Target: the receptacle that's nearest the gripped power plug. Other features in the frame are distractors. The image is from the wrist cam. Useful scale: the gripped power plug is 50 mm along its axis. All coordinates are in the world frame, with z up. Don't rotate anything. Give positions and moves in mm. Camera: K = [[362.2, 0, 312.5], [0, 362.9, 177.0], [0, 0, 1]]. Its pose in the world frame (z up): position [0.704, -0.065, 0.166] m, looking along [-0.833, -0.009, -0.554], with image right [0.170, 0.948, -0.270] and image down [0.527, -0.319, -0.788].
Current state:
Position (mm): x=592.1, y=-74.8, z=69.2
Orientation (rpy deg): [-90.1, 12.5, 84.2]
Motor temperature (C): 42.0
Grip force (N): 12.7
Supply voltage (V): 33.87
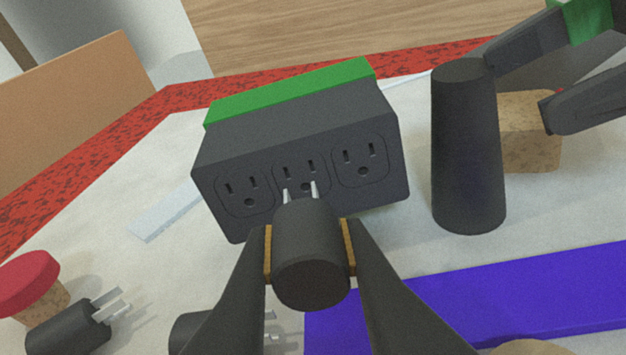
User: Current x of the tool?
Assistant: 592.1
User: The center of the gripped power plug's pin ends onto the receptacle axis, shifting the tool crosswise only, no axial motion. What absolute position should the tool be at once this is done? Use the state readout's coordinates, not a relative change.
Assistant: x=592.1, y=-74.8, z=69.2
